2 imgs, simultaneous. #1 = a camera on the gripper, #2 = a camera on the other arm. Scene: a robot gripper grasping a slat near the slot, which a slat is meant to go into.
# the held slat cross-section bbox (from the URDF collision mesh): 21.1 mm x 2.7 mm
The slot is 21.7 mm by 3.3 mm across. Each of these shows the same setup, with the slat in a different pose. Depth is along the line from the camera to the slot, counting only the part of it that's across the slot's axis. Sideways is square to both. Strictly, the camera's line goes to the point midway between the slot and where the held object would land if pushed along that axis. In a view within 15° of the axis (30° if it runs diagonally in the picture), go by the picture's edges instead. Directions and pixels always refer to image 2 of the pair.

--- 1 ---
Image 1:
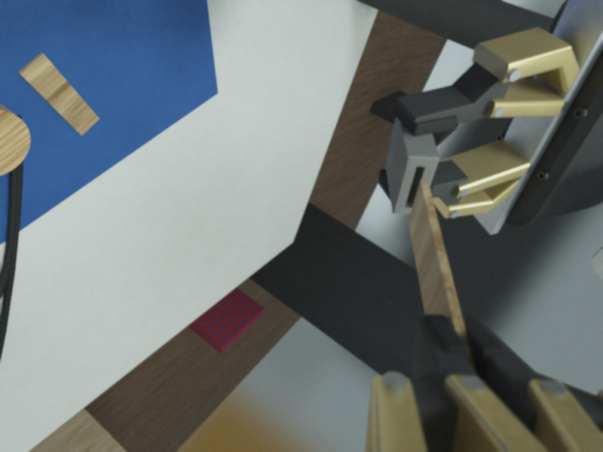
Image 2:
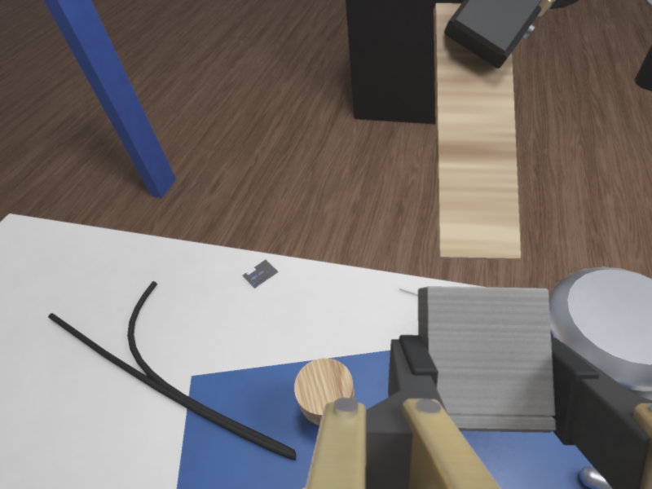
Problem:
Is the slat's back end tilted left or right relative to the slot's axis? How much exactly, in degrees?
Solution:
0°

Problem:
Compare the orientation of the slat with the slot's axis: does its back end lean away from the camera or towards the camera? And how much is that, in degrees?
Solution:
0°

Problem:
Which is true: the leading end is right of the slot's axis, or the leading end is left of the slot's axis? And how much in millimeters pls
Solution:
0 mm

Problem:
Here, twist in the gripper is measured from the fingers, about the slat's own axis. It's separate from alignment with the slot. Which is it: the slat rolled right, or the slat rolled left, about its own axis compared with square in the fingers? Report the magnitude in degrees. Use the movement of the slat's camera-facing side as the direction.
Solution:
0°

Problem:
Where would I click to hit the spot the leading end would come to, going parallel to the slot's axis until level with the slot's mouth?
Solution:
(479, 288)

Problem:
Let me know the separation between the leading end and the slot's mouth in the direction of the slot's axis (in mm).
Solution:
8

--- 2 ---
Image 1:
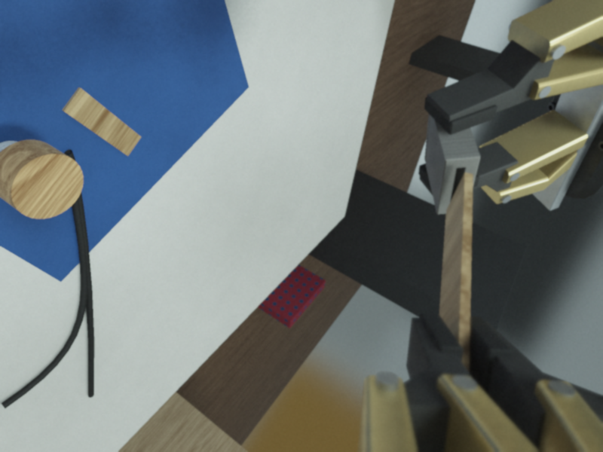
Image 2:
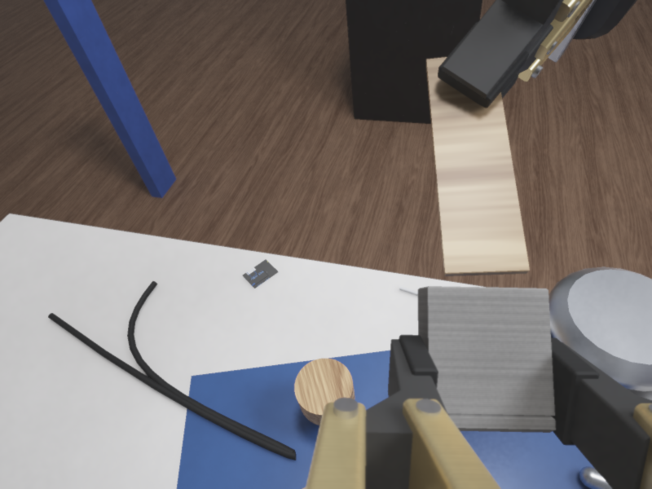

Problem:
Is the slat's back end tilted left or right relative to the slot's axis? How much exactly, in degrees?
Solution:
5° left

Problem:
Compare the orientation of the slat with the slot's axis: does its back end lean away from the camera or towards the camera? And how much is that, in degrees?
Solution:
12° away

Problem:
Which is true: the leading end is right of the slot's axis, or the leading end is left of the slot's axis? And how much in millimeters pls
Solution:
2 mm right

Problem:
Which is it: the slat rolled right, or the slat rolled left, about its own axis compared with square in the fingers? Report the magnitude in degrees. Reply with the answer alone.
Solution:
0°

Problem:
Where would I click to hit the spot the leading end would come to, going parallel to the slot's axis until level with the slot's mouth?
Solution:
(486, 288)

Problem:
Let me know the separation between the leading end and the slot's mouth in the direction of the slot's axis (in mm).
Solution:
4

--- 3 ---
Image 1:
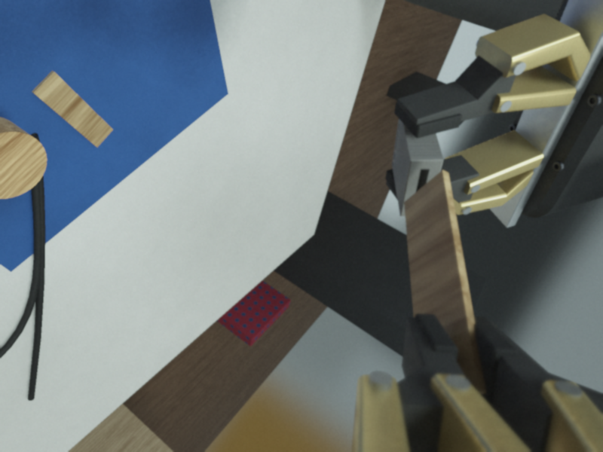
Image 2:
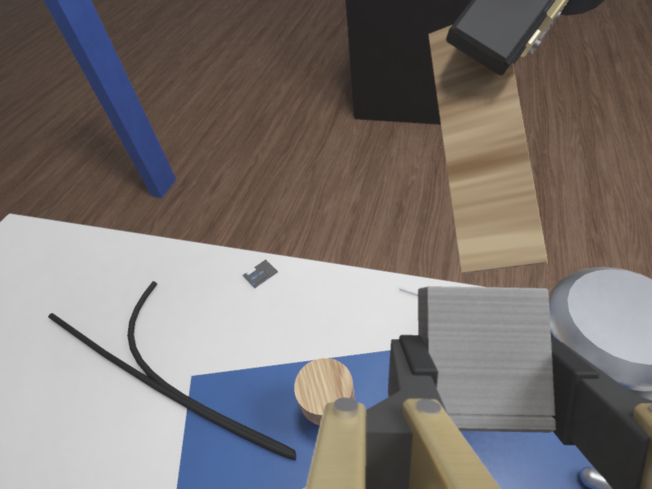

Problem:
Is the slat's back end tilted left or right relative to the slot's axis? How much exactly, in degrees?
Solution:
6° left

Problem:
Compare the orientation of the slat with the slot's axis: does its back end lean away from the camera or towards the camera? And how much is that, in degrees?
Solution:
0°

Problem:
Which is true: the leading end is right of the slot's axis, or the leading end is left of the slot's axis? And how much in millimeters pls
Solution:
6 mm right

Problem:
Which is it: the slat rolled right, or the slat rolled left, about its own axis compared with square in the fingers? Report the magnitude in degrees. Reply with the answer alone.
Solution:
25° left

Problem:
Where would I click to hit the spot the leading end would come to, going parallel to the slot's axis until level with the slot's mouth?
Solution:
(504, 288)

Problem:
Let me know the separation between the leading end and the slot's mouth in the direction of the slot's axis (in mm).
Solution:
5
